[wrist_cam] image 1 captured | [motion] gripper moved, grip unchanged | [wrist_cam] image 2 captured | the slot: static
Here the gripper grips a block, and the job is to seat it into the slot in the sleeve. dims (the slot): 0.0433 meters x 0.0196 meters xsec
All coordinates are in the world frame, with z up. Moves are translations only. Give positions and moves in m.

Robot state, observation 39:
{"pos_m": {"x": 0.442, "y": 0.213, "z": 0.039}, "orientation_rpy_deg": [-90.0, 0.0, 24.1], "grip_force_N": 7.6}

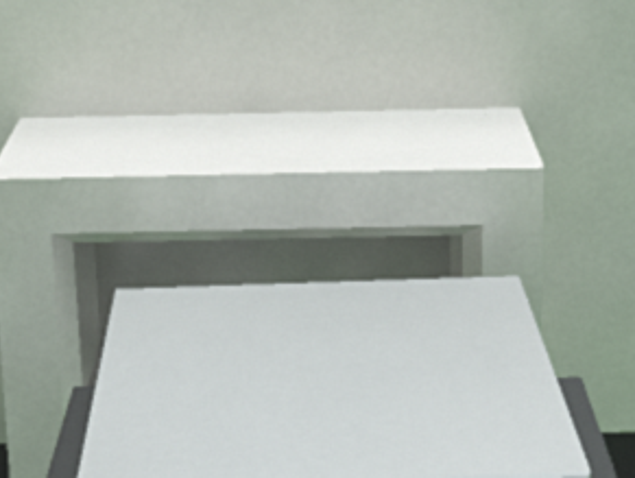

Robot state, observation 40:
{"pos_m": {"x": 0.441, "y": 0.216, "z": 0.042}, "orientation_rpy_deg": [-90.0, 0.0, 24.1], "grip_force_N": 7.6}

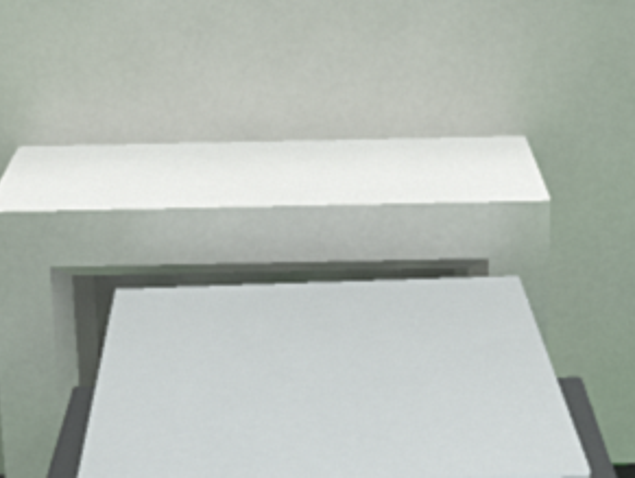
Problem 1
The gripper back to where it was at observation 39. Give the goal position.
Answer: {"x": 0.442, "y": 0.213, "z": 0.039}
